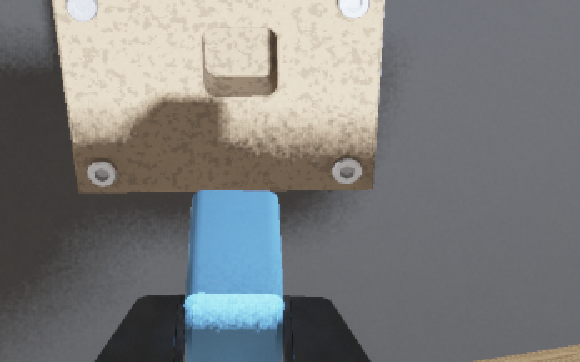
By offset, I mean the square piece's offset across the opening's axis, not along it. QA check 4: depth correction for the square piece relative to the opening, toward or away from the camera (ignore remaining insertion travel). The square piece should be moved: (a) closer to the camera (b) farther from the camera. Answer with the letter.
a
